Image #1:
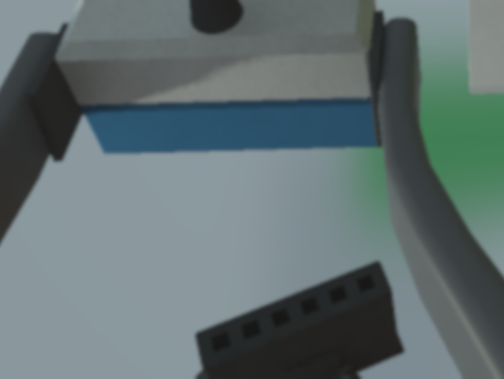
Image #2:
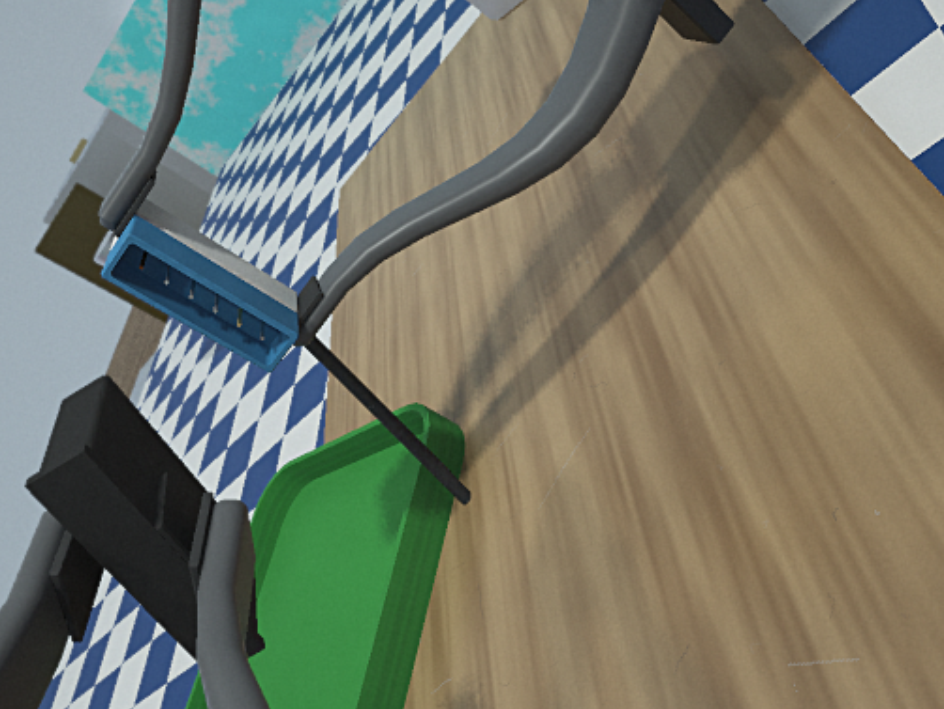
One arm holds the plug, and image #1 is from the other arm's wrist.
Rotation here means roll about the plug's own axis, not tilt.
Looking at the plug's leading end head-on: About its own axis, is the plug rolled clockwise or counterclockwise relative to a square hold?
clockwise
